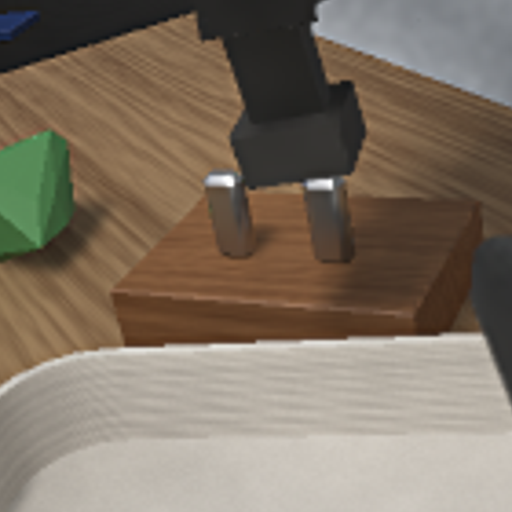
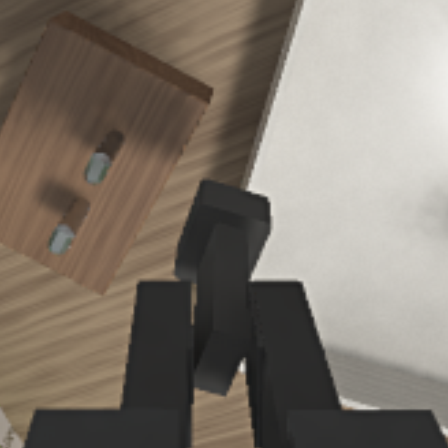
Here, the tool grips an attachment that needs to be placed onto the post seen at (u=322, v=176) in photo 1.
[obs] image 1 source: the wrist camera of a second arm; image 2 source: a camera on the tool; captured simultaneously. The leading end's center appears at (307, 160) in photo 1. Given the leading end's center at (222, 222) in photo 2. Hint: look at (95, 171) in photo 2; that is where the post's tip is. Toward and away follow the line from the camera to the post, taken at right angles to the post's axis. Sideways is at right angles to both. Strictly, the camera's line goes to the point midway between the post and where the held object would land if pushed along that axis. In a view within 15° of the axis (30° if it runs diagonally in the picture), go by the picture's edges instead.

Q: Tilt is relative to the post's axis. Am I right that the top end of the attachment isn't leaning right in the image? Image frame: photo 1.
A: Yes
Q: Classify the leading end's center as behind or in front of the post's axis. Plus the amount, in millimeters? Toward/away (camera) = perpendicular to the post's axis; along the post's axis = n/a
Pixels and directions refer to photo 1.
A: 36.6 mm in front
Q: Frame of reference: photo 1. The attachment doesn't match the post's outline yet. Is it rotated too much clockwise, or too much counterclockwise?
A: It's rotated too much counterclockwise.
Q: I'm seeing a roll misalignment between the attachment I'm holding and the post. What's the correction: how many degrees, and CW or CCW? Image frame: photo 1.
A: 10° CW
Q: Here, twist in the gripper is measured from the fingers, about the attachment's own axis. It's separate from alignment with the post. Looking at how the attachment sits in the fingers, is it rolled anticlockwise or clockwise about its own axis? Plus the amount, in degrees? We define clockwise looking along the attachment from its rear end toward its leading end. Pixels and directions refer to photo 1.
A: 17 deg clockwise
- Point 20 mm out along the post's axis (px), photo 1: (308, 93)
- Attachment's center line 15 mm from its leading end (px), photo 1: (285, 91)
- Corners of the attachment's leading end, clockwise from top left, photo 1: (265, 146), (368, 129), (353, 175), (245, 191)
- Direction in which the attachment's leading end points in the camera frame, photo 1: [0.30, 0.81, 0.50]
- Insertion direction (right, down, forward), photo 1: [0.17, 0.87, 0.46]
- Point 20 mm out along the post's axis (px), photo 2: (74, 202)
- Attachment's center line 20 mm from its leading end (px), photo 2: (221, 277)
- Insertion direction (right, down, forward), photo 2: [0.12, -0.27, 0.96]
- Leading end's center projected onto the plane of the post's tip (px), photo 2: (227, 188)
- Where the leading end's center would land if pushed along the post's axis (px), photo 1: (323, 252)
